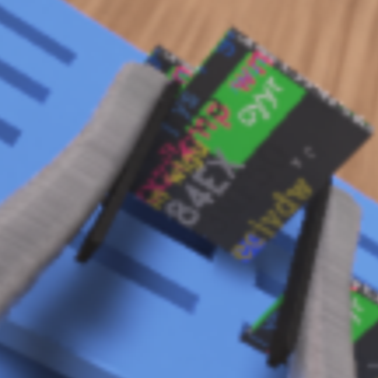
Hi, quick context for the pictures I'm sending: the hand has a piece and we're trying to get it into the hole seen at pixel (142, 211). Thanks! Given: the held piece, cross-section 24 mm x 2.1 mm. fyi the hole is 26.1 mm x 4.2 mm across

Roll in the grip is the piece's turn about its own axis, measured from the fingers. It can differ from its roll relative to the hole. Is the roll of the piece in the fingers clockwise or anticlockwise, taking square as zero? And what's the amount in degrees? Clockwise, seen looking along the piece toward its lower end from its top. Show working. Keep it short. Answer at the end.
Across its lower end, its midline runs from [111, 176] to [247, 259]
Square in the fingers, that would run from [111, 176] to [247, 259]
So it's rolled about 0°
Answer: 0 deg

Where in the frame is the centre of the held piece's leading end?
[181, 219]

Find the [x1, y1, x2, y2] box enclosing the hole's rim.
[61, 159, 217, 262]

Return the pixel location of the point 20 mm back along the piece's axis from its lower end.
[255, 136]

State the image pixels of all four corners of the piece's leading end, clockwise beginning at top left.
[113, 171], [249, 255], [246, 264], [109, 180]

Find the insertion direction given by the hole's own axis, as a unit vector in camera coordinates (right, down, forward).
[-0.63, 0.61, 0.48]

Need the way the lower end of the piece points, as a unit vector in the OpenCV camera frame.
[-0.65, 0.60, 0.47]

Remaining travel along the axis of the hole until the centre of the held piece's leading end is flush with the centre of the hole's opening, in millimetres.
5.6 mm

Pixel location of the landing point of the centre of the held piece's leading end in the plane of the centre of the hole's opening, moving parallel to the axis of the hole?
[163, 241]
